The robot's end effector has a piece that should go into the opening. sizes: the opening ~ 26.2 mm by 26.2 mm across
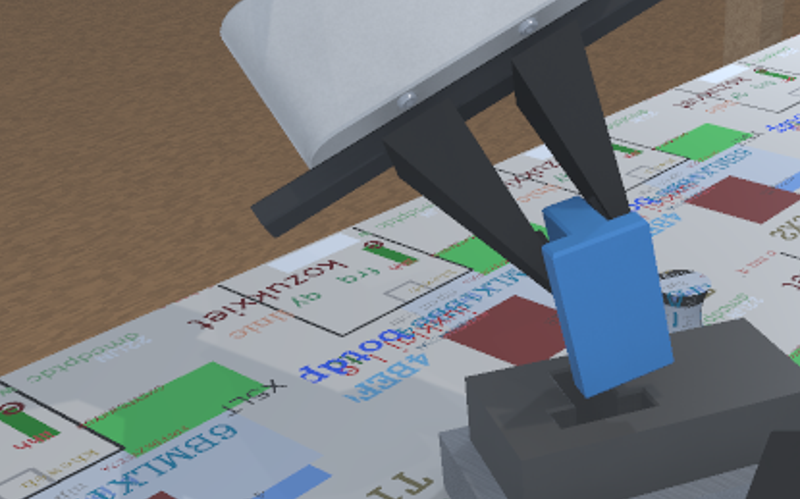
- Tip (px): (611, 360)
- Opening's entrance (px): (589, 391)
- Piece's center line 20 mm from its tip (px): (596, 295)
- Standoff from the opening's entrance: 6.7 mm
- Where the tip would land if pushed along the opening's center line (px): (611, 382)
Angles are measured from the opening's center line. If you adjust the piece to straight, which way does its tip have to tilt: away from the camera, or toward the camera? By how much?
Toward the camera, 4 degrees
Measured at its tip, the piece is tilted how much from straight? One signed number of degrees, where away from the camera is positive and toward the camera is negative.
+4°
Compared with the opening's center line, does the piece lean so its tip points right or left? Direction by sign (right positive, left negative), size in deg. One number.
10
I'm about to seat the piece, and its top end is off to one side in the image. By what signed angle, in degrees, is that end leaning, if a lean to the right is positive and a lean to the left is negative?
-10°
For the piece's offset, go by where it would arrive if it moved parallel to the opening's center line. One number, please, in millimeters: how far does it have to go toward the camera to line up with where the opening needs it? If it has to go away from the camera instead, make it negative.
+4.4 mm
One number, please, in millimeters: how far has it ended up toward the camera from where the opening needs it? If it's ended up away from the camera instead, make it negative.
-4.4 mm
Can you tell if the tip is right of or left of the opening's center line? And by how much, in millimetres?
5.7 mm right
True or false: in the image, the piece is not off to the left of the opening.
True
